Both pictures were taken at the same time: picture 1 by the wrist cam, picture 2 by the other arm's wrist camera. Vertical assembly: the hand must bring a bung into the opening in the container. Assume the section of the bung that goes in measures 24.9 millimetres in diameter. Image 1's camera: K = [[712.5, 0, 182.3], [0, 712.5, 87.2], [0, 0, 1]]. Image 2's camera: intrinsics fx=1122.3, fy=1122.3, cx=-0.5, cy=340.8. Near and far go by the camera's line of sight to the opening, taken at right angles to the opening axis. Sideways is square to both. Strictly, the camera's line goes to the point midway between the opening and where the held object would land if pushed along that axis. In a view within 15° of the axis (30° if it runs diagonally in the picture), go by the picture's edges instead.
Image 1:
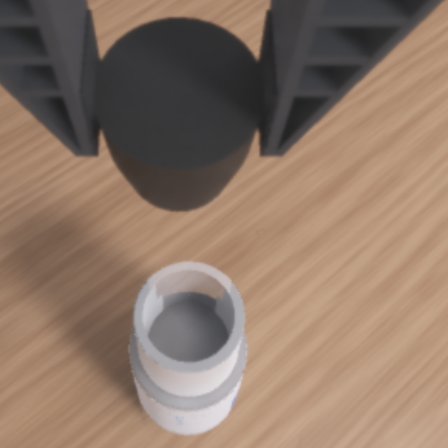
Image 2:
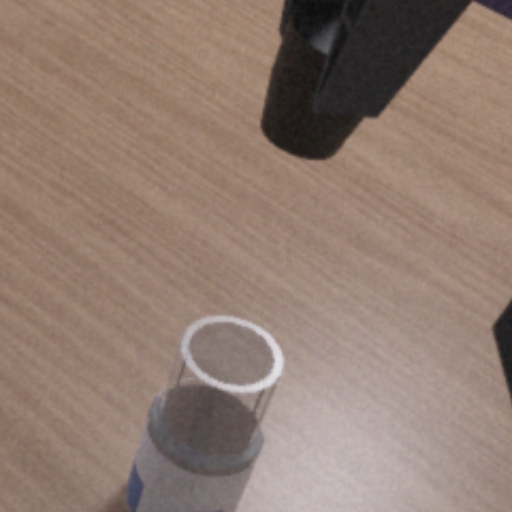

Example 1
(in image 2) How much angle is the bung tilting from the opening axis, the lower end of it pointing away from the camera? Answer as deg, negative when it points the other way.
-3
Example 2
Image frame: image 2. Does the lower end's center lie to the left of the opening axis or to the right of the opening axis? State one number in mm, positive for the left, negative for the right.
2
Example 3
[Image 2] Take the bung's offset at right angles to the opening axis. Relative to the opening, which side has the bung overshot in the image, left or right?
Left
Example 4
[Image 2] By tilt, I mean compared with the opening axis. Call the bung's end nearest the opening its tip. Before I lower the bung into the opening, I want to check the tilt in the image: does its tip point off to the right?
No
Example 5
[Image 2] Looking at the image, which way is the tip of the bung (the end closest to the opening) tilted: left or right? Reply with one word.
left
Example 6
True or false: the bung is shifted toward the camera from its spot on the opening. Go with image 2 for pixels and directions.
True
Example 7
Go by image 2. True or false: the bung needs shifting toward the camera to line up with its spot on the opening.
False
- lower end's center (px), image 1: [179, 161]
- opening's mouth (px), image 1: [188, 314]
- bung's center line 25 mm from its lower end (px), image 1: [179, 98]
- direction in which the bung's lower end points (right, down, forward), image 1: [0.00, 0.48, 0.88]
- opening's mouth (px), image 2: [231, 352]
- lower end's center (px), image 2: [299, 134]
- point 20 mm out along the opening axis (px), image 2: [248, 305]
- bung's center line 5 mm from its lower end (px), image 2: [307, 117]
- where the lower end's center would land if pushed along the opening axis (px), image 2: [221, 358]
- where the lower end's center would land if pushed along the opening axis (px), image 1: [180, 301]
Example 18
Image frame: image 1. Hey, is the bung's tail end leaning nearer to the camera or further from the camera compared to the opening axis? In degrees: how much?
nearer, 6 deg
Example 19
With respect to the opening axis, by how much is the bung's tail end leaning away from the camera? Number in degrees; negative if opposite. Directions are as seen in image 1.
-6
